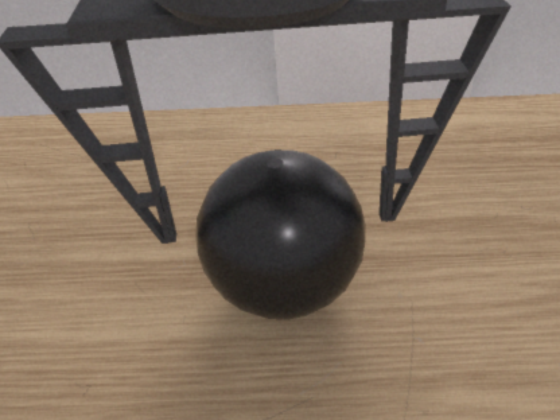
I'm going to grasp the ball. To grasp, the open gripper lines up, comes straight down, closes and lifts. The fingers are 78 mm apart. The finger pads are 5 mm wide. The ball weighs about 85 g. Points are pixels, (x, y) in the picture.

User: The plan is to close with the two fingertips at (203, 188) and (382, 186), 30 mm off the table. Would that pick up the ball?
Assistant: No
